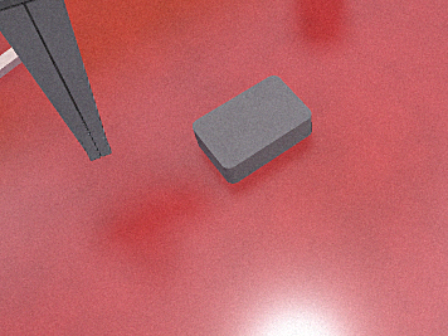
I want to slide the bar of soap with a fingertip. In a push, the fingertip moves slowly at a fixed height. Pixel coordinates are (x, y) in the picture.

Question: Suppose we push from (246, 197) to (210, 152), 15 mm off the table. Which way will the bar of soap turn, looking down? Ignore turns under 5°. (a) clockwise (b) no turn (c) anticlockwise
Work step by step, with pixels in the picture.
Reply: In the picture, it goes mostly up.
The center of mass is at (253, 128).
The push's line passes left of the center of mass.
Pushing up, left of the center of mass, turns it clockwise.
Answer: a
